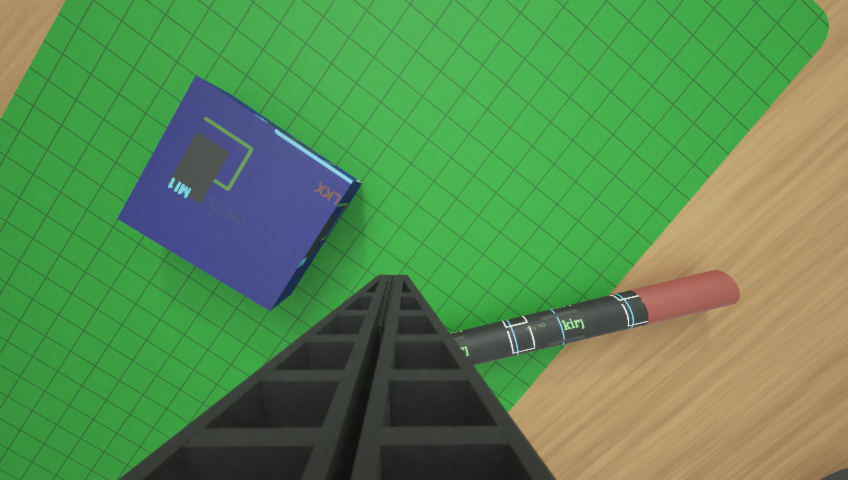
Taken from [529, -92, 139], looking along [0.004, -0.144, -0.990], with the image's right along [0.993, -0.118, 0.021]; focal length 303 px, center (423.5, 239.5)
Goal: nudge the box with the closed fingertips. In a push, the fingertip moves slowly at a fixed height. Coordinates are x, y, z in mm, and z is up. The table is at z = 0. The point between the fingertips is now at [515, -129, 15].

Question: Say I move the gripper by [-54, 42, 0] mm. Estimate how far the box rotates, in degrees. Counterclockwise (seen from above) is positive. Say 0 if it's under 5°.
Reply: 0

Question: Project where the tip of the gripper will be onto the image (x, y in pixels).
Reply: [245, 202]

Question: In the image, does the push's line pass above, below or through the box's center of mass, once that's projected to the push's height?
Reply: Through it

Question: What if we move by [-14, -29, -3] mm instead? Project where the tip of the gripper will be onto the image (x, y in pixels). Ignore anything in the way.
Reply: [371, 351]
